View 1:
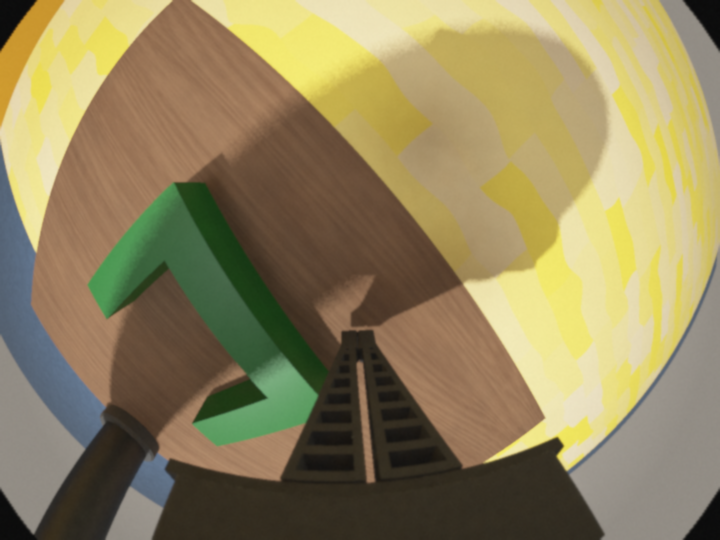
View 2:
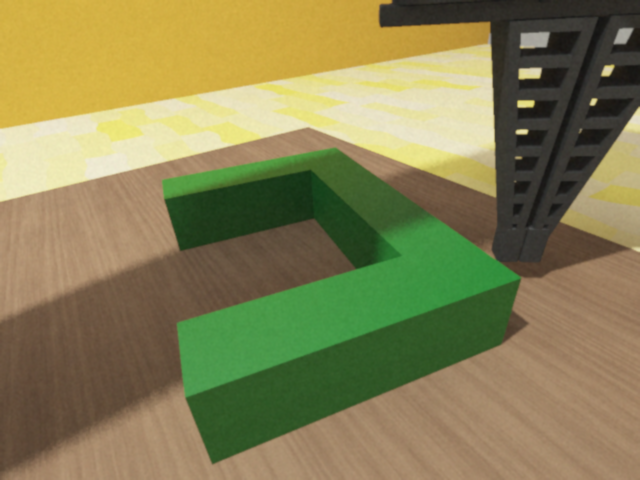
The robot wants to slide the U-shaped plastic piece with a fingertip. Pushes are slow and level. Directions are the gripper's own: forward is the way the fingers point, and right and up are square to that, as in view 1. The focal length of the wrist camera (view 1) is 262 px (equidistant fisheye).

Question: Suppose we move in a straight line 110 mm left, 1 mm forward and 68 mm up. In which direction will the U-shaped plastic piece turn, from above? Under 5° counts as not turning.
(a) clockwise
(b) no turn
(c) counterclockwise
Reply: c

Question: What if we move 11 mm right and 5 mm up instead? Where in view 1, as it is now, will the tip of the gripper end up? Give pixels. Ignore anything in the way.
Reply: (376, 329)

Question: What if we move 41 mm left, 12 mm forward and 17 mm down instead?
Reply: (295, 350)

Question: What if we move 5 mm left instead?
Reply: (349, 337)

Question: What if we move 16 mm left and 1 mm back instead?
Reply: (331, 338)
